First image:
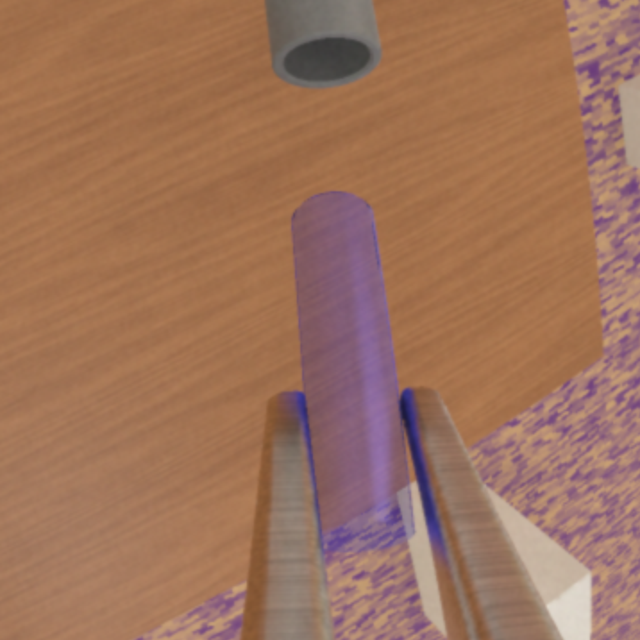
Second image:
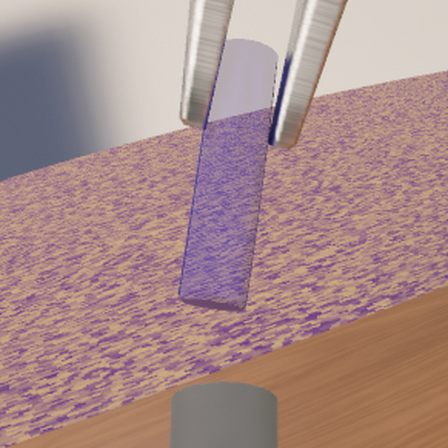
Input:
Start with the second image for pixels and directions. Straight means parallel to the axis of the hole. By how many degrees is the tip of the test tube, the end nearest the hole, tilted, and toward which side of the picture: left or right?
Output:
8.3° to the left

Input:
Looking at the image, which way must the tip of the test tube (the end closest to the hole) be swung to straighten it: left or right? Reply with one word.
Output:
right

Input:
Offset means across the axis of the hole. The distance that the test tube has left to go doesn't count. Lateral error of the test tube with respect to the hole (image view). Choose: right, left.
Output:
Left

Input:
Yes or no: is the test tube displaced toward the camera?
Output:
No

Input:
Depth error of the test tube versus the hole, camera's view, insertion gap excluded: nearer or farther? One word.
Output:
farther

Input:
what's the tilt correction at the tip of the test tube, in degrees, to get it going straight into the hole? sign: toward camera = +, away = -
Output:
+17.5°

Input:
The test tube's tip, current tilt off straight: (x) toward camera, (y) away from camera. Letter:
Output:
y
